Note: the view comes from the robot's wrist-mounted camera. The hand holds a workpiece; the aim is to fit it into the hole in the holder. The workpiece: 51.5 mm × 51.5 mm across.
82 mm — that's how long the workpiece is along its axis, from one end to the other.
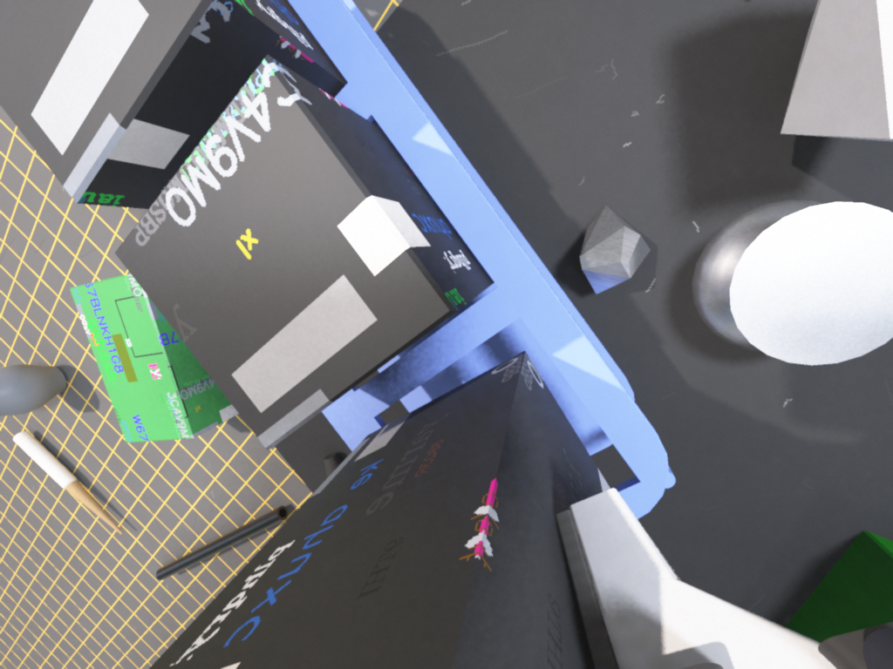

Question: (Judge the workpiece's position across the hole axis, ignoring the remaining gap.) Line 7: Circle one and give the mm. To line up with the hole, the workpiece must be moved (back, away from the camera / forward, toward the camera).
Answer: Forward, toward the camera, 4 mm
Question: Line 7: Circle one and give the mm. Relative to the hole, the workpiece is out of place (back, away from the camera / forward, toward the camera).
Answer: Back, away from the camera, 4 mm
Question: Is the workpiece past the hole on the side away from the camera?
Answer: Yes
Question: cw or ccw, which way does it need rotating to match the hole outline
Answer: ccw
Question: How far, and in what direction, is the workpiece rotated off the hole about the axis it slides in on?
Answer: 5 degrees clockwise
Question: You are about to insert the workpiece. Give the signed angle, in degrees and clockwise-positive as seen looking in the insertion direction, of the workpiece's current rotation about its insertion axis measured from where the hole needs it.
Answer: +5°
